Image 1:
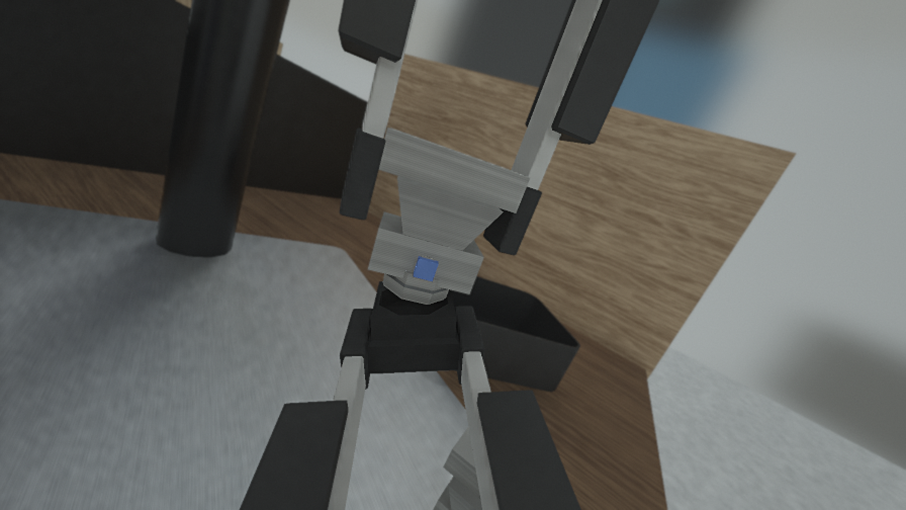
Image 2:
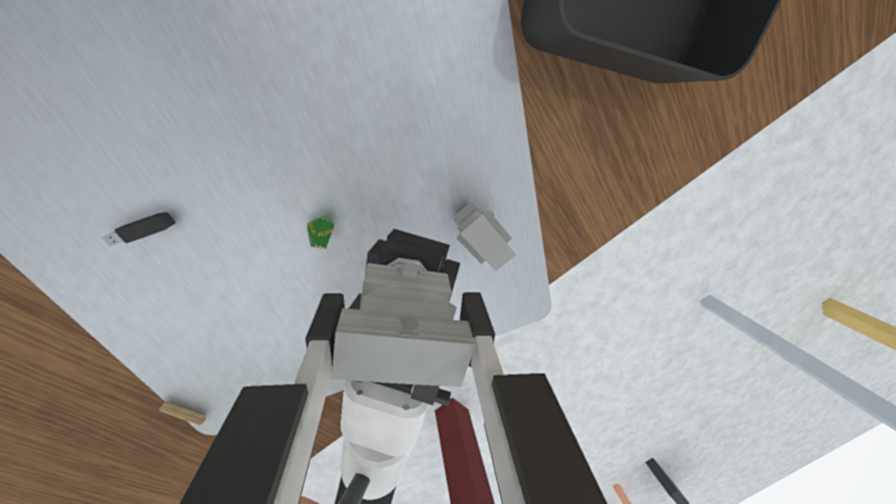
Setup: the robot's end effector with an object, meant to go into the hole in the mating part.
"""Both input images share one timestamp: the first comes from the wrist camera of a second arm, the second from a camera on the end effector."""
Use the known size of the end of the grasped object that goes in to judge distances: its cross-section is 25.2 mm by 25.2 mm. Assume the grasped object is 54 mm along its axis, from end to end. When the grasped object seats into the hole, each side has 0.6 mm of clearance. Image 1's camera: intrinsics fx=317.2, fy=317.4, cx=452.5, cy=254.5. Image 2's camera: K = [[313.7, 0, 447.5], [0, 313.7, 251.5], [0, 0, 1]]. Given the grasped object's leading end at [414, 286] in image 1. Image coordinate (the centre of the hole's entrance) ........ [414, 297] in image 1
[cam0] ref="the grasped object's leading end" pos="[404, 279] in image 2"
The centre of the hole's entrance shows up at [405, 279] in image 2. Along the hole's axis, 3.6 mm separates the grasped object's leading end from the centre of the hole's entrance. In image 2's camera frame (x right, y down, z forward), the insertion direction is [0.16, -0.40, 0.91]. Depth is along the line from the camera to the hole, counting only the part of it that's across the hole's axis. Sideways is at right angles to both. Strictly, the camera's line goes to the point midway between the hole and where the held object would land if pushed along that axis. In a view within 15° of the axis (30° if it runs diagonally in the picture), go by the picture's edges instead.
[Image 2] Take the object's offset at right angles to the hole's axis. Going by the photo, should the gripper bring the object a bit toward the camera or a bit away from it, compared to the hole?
A bit away from the camera, 2.1 mm.
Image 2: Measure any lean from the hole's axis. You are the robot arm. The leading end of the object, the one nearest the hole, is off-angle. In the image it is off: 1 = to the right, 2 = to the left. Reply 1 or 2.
2
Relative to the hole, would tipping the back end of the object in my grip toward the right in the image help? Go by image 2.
No
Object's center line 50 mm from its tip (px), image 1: [453, 163]
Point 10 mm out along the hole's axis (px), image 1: [414, 274]
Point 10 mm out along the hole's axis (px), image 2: [400, 289]
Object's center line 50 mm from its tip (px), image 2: [403, 353]
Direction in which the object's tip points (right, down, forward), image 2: [-0.12, -0.47, 0.88]
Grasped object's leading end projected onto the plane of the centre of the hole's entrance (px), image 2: [406, 276]
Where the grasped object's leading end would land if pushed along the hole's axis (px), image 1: [414, 294]
